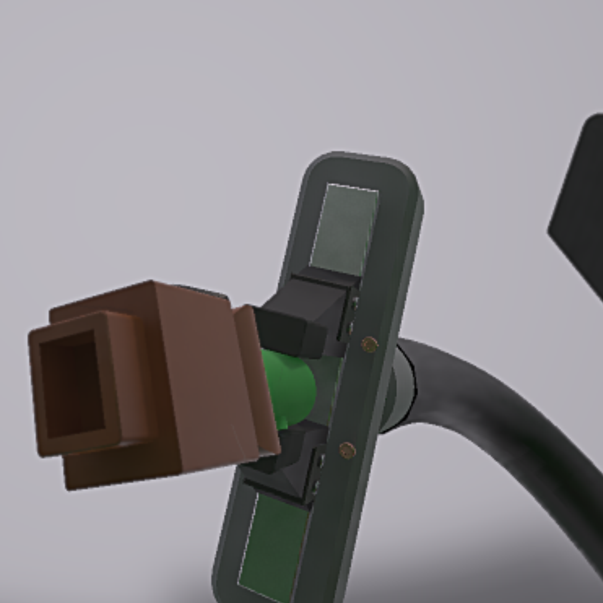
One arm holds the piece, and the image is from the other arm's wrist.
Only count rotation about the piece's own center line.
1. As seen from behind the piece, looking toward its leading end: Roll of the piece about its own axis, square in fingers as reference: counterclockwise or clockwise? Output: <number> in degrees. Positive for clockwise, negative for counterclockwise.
26
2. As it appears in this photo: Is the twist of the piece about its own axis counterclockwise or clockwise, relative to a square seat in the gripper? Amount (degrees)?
Counterclockwise, 26°
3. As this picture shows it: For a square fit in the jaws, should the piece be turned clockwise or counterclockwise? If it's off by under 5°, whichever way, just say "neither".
Clockwise
